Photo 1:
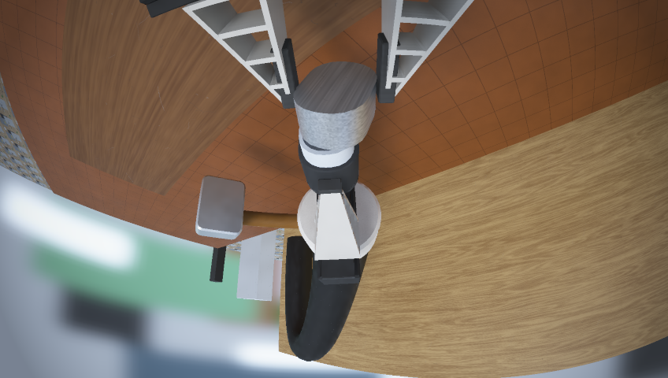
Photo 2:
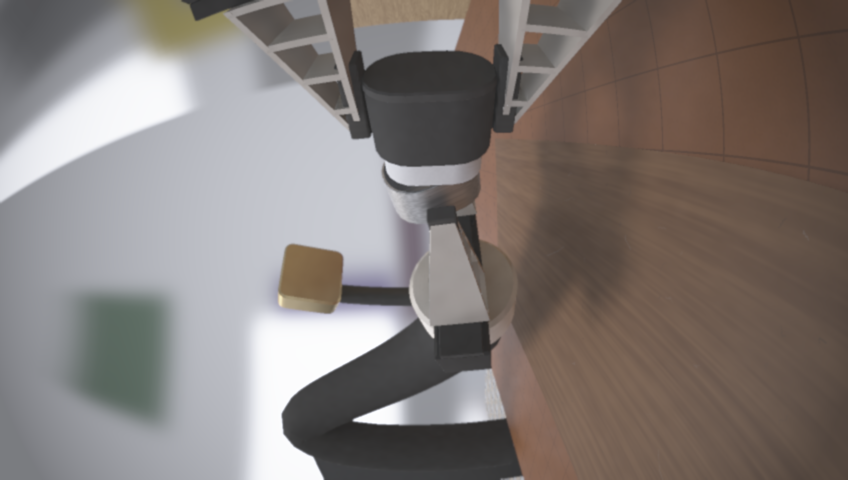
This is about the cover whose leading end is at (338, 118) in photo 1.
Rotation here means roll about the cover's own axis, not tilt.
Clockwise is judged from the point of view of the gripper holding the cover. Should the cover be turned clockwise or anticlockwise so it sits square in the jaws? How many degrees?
Anticlockwise, 22 deg
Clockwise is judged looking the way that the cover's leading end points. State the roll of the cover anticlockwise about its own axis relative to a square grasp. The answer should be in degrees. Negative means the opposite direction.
-22
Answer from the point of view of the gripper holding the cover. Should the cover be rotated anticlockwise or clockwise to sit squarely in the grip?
Anticlockwise
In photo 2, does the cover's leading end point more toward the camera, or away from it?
Toward
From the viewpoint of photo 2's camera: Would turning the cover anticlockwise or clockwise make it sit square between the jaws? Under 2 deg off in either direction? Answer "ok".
Clockwise
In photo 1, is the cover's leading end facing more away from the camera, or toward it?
Away
